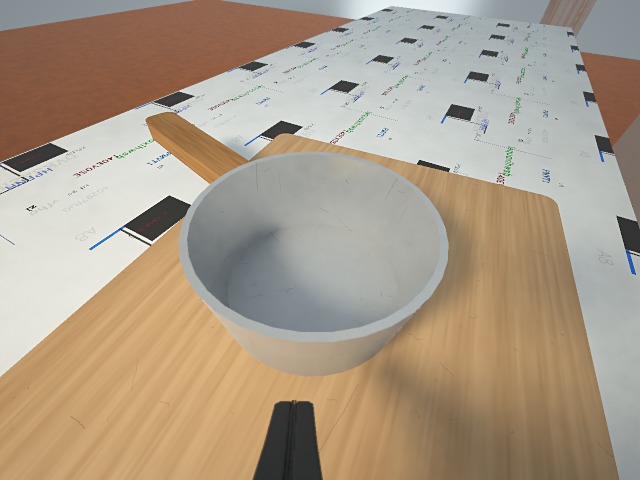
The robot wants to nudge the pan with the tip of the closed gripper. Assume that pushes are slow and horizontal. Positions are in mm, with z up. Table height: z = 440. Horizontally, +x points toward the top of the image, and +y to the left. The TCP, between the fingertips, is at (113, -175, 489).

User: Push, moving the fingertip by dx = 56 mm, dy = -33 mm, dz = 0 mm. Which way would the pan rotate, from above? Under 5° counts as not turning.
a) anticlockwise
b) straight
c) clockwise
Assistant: a

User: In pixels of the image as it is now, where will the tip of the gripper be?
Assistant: (378, 264)

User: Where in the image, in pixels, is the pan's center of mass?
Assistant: (304, 254)

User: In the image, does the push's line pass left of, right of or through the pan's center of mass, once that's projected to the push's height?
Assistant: Right of it
